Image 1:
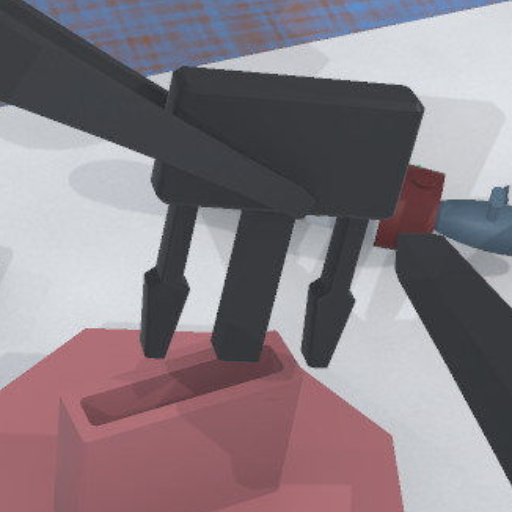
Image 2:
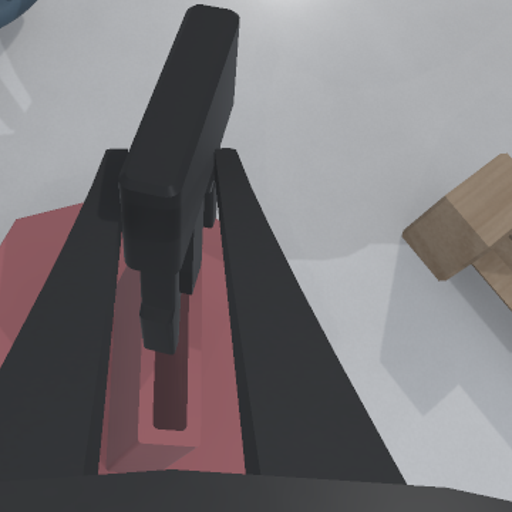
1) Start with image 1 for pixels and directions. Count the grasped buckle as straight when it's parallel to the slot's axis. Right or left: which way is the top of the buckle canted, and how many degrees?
Right, 4 degrees
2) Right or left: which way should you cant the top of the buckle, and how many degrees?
Left, 4 degrees
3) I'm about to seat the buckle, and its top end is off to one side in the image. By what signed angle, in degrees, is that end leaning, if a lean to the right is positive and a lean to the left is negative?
4°
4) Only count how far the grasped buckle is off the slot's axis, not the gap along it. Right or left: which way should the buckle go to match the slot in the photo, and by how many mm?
Left, 7.6 mm
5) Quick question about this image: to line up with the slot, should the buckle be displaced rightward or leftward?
It should be displaced leftward.
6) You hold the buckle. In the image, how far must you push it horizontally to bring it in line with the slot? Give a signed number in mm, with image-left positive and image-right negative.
+7.6 mm
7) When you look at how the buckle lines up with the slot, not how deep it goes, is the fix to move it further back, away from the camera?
No
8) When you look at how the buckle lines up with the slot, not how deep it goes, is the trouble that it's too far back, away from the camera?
Yes
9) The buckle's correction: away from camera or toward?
Toward the camera.
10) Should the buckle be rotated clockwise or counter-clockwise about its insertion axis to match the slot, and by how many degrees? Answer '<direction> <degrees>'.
counter-clockwise 16
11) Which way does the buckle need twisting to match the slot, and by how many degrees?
Counterclockwise, 16°
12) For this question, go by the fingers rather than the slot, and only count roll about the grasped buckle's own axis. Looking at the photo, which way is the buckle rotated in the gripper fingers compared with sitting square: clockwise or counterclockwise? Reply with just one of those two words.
clockwise
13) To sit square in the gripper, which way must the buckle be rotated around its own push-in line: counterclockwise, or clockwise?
It must be rotated counterclockwise, by 16 degrees.
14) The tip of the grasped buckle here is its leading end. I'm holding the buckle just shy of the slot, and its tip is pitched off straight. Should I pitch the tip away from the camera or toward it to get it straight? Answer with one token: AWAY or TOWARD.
AWAY
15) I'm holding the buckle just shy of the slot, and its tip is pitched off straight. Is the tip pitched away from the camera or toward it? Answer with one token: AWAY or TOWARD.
TOWARD
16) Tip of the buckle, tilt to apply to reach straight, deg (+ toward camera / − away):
-18°
